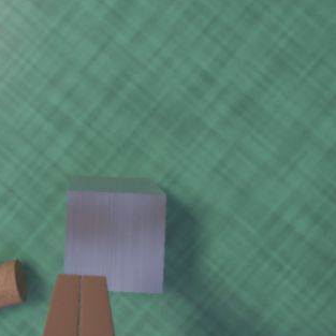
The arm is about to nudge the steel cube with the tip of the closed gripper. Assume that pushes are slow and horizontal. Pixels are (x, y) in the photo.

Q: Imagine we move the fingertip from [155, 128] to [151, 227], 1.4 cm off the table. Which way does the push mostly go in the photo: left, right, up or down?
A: down

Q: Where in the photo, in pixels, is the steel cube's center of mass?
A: [111, 227]

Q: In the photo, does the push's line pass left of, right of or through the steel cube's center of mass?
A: Right of it

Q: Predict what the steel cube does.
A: It slides, and turns clockwise by about 25° (seen from above).
